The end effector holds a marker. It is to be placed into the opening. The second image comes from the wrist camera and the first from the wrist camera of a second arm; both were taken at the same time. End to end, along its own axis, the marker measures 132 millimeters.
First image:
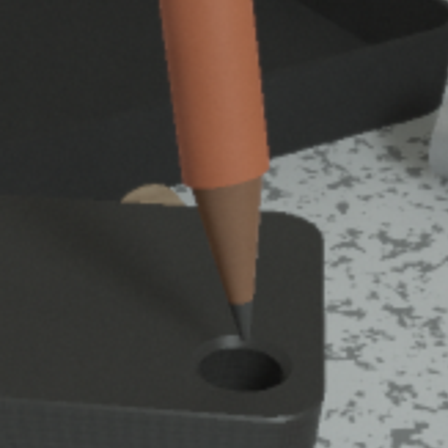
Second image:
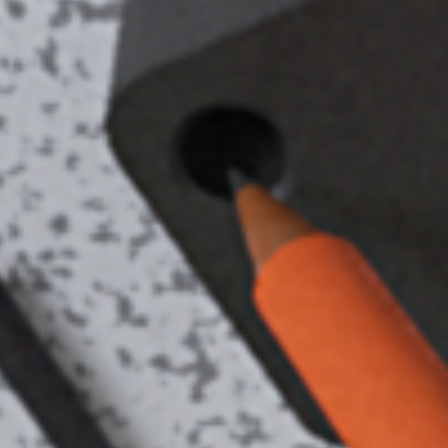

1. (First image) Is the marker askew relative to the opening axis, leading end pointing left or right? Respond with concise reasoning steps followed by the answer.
Leading end at (245, 339)
30 mm back along its center line: (223, 150)
If it were straight, that would be at (270, 164)
The difference has a component of 49.3 px left
At about 6.79 px/mm, that's 49.3 / 6.79 = 7.3 mm
Its tail end leans asin(7.3 / 30) = 14° that way, so its leading end points right
So: Right
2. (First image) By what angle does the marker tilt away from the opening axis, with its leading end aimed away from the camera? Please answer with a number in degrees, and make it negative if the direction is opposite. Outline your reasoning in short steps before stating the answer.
If it were straight, the marker would be seen about 58° from end-on
It's seen about 71° from end-on
Its tail end leans 71 - 58 = 13° farther from the camera, so its leading end points closer to the camera
So: -13
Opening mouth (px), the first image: (241, 363)
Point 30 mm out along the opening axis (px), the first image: (266, 191)
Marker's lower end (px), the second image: (234, 173)
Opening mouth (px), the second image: (235, 159)
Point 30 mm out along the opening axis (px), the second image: (238, 270)
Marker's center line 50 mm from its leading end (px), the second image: (395, 403)
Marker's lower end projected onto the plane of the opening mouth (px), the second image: (234, 158)
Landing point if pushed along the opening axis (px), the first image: (241, 363)
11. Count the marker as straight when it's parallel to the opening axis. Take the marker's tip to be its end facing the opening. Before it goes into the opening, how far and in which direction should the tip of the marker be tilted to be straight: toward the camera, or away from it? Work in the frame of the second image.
5° away from the camera
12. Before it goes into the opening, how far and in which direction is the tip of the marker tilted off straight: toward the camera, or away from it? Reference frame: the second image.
5° toward the camera
